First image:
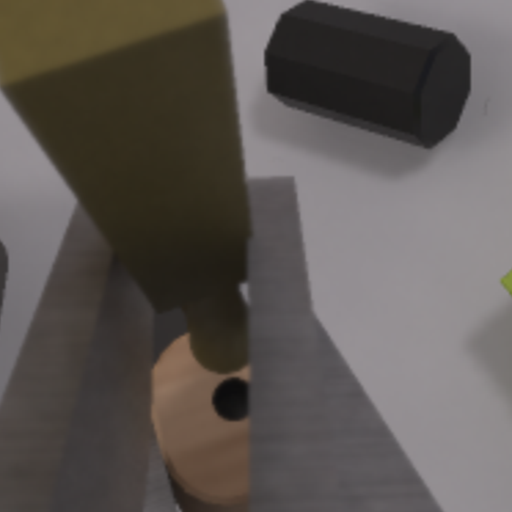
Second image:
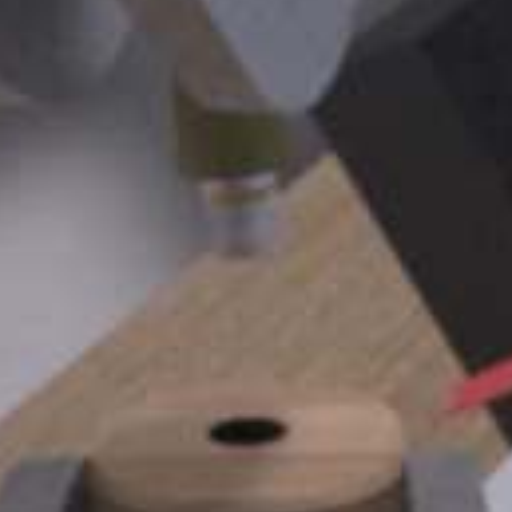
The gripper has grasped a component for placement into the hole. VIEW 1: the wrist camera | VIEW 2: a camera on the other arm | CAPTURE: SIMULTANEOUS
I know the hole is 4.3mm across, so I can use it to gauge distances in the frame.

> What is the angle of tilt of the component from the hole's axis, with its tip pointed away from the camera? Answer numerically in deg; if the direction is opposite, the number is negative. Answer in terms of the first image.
+4

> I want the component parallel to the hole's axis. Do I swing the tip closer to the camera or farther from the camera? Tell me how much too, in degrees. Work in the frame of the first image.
closer, 4°

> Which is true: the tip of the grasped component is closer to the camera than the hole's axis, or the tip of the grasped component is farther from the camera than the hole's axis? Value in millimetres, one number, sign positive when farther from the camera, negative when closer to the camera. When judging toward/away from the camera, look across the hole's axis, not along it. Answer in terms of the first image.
+1.0

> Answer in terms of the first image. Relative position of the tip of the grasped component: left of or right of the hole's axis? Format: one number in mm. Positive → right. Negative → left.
+0.2

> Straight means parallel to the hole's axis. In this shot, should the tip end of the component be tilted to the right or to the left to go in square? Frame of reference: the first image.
It should be tilted to the left.
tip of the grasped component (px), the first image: (231, 352)
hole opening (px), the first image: (234, 399)
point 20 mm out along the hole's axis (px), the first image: (225, 319)
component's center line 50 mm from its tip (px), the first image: (136, 95)
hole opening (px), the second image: (247, 431)
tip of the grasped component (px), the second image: (248, 248)
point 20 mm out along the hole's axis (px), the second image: (232, 60)
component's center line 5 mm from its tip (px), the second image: (235, 157)
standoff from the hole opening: 9.9 mm
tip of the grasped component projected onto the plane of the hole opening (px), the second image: (255, 424)
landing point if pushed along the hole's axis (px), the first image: (234, 388)

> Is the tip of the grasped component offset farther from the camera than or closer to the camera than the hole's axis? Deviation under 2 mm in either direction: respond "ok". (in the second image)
ok

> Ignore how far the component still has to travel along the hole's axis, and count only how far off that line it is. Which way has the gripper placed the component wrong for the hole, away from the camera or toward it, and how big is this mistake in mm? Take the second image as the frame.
Away from the camera, 0.9 mm.
